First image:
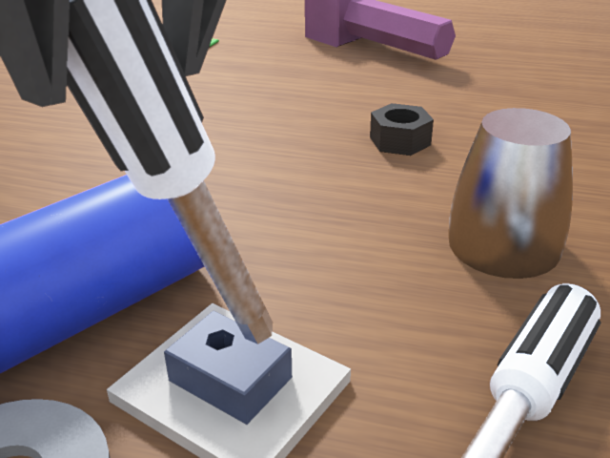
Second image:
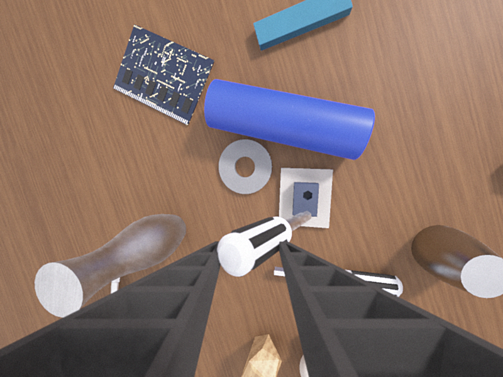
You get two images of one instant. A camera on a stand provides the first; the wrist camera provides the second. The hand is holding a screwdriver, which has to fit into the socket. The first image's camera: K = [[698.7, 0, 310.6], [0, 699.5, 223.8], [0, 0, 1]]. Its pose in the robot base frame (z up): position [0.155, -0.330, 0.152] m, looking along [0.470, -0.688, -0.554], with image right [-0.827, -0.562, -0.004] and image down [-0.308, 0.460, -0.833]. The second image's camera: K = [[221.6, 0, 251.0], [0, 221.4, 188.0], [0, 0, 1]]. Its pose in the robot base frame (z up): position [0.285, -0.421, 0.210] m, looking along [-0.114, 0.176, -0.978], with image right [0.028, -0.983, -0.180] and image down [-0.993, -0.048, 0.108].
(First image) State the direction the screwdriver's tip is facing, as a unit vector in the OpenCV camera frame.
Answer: [0.22, 0.64, 0.73]
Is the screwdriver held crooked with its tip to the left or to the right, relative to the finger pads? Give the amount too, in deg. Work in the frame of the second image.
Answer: 30° right
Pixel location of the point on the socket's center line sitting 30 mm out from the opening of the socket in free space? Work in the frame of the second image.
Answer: (310, 201)
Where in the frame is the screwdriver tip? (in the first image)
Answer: (259, 331)
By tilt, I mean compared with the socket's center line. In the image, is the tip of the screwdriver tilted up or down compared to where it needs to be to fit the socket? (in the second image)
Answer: down
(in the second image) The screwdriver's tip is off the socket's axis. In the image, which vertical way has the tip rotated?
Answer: Down
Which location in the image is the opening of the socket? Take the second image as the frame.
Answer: (307, 195)
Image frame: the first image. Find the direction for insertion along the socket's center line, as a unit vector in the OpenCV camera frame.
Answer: [0.00, 0.83, 0.55]
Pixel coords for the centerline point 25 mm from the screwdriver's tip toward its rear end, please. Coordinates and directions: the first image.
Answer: (230, 274)
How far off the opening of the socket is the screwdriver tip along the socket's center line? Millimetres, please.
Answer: 11.1 mm
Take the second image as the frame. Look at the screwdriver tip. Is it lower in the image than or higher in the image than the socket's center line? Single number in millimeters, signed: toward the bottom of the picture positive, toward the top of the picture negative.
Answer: 15.0
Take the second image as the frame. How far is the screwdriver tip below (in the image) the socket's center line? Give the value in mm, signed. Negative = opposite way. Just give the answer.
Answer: 15.0
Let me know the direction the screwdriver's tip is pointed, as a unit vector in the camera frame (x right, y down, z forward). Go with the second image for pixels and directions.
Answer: [0.50, -0.04, 0.87]
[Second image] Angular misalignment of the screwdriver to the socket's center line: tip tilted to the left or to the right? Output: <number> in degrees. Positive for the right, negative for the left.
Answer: 19
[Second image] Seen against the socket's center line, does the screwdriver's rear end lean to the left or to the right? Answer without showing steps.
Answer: left
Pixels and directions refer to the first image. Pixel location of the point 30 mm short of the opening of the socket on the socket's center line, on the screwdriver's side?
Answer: (211, 253)
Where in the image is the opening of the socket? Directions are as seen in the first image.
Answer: (220, 339)
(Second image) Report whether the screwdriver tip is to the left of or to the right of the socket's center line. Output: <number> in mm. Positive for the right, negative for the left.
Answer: -0.9
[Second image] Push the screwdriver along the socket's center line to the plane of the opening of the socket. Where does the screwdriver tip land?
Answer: (306, 212)
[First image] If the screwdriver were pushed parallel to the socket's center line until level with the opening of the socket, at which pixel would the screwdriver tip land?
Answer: (261, 362)
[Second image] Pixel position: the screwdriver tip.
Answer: (306, 215)
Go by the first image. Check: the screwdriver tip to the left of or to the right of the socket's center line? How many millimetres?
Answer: 10.8 mm right
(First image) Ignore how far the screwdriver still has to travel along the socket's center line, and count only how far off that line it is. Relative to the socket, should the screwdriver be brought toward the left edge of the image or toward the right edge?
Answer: It should be brought toward the left edge.
